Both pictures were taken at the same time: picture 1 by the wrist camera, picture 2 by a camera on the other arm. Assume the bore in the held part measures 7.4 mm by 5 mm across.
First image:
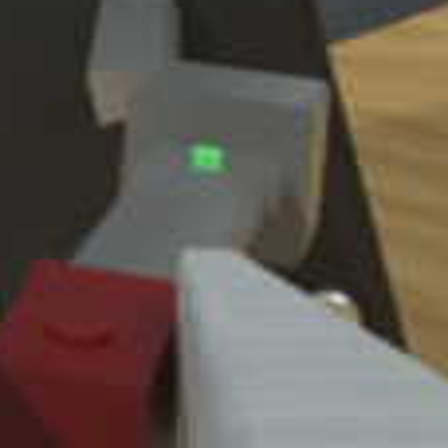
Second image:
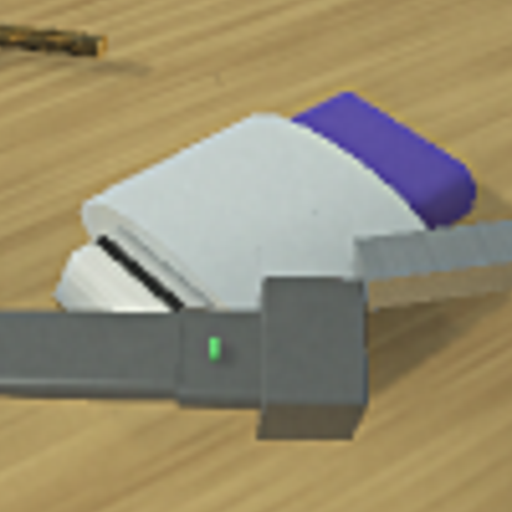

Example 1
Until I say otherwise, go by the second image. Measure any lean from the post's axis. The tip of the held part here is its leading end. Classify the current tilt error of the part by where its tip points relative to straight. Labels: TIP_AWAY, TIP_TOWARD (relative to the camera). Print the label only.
TIP_TOWARD
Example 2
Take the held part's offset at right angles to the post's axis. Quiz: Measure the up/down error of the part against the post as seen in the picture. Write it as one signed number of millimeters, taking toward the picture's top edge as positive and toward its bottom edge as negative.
-9.9 mm
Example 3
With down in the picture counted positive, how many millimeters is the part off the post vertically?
9.9 mm
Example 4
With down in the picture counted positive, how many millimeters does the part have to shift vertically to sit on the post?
-9.9 mm
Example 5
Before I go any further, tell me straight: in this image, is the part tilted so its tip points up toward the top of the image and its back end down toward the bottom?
No
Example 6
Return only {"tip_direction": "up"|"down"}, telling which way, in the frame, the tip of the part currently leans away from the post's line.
{"tip_direction": "down"}
